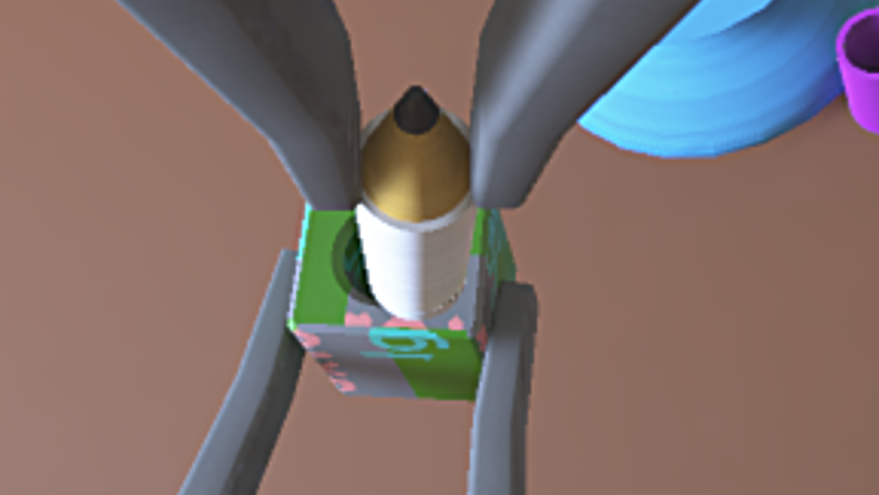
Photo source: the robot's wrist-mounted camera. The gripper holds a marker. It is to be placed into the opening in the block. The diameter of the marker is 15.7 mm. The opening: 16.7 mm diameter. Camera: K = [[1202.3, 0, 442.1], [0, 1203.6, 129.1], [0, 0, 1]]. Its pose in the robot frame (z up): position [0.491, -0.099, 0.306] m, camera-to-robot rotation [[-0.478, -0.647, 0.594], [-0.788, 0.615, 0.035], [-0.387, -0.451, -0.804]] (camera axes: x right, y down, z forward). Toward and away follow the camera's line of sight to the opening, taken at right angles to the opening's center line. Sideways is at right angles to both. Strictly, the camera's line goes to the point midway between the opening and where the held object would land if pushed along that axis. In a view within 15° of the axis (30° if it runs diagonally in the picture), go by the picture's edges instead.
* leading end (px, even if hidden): x=418, y=273
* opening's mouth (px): x=386, y=252
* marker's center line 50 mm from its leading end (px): x=417, y=192
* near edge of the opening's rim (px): x=406, y=291
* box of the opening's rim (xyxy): [340, 210, 433, 296]
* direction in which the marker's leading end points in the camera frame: [-0.02, 0.32, 0.95]
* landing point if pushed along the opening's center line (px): x=429, y=297
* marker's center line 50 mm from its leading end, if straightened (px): x=346, y=126

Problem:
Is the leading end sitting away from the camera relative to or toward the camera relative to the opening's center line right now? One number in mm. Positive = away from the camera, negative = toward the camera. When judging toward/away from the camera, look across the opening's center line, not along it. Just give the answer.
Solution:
-11.4

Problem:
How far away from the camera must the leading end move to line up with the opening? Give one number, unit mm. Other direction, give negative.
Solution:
11.4

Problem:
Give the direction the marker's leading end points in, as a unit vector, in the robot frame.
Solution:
[0.36, 0.24, -0.90]

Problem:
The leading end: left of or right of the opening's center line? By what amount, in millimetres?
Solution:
right, 3.2 mm

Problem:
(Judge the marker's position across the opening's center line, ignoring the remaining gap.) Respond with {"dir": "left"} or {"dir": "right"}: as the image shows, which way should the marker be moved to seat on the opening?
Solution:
{"dir": "left"}

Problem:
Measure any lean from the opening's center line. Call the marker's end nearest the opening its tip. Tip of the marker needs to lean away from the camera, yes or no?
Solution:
No

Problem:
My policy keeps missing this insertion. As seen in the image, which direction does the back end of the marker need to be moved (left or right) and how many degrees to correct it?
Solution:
Left, 5 degrees

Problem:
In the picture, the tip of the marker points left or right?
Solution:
left
